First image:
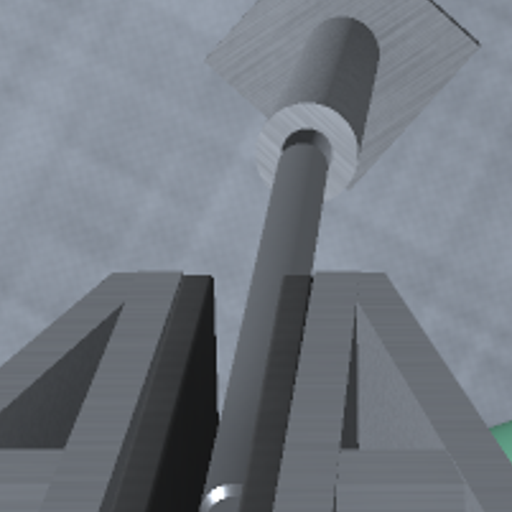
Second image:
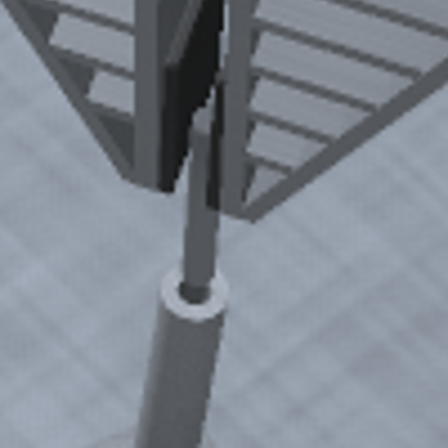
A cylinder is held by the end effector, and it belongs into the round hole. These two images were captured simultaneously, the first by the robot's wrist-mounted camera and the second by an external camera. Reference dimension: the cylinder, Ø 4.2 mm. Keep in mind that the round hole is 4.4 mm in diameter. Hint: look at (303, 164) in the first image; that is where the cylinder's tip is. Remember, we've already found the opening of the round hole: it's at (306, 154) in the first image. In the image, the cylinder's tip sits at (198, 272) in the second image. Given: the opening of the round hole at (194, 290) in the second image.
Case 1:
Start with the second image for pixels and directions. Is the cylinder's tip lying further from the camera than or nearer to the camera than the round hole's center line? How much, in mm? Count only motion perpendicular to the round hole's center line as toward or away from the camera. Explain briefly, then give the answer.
The second image: tip at (198, 272), round hole at (194, 290)
The first image: tip at (303, 164), round hole at (306, 154)
Let g be the gap along the axis, d the offset away from the second image's camera, and s the offset to the right in the second image
s ≈ 0.0 mm
In the second image it looks 2.3 mm out along the axis: 0.55 g + 0.84 d = 2.3
In the first image it looks 0.9 mm out along the axis: 0.23 g - 0.85 d - 0.48 s = 0.9
Solving: g = 4.1 mm, d = 0.1 mm
Answer: 0.1 mm further
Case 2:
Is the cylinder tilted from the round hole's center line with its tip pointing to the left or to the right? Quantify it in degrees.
2 degrees right
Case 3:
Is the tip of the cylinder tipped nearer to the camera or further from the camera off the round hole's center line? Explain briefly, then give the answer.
Tip at (198, 272)
30 mm back along its center line: (205, 180)
If it were straight, that would be at (222, 140)
The difference has a component of 39.5 px nearer to the camera
At about 6.74 px/mm, that's 39.5 / 6.74 = 5.9 mm
Its back end leans asin(5.9 / 30) = 11° that way, so its tip points further from the camera
Answer: further
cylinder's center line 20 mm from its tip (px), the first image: (281, 281)
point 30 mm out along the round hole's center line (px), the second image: (218, 159)
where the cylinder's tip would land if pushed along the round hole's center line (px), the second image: (194, 290)
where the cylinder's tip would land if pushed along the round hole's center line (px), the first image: (307, 153)
